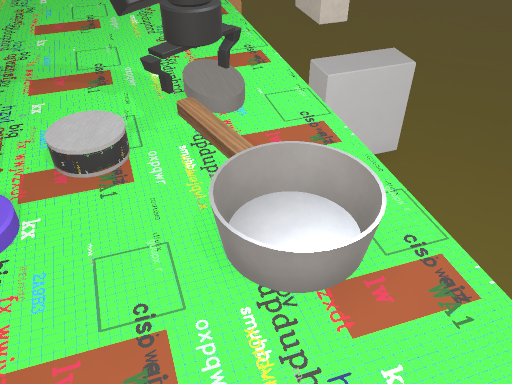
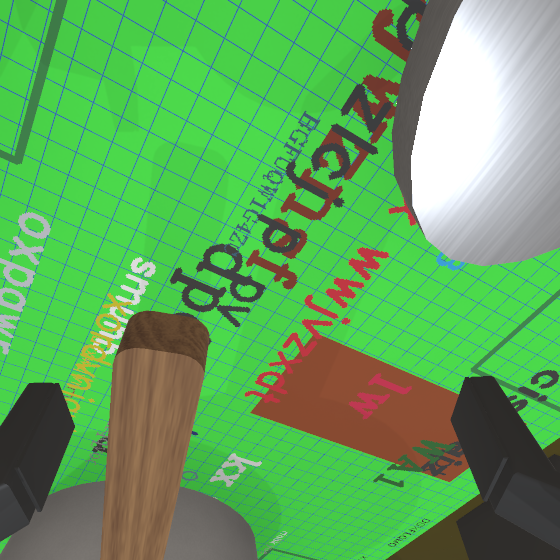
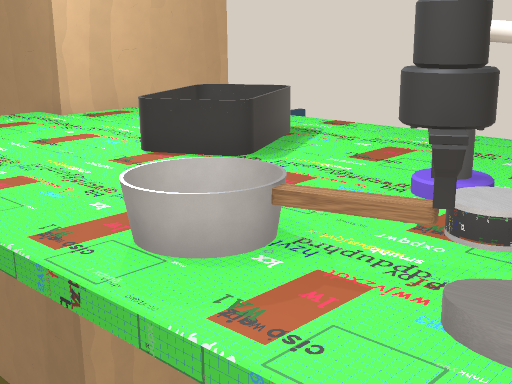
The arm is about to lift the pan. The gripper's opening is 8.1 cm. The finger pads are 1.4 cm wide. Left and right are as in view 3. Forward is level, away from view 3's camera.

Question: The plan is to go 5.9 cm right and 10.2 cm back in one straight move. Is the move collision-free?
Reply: Yes
